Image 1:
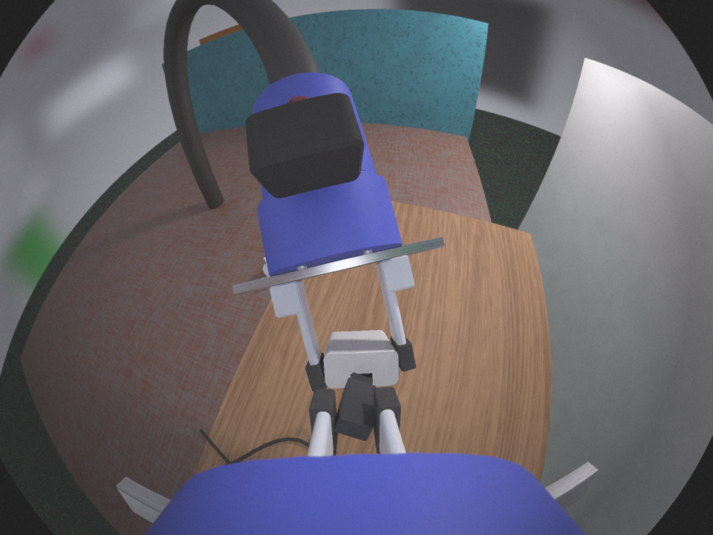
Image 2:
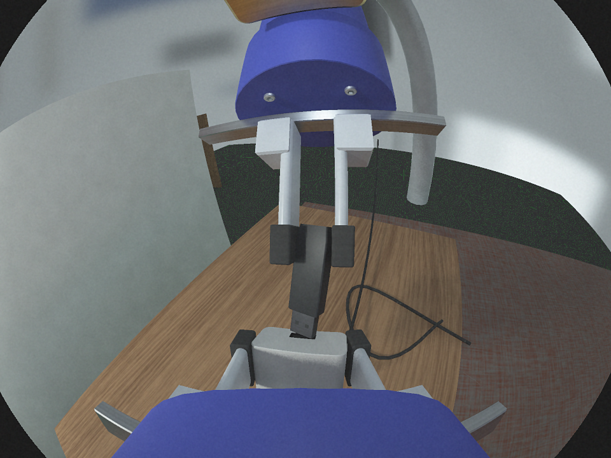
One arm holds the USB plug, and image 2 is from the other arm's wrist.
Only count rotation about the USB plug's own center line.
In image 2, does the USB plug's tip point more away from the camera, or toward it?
away
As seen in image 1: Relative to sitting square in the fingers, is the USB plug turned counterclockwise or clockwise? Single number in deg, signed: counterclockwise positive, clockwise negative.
-21
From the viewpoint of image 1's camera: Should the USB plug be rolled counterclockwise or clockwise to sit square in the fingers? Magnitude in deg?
counterclockwise, 21°
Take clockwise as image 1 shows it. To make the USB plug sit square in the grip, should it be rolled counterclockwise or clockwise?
counterclockwise
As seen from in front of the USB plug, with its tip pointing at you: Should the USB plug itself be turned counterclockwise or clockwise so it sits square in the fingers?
clockwise
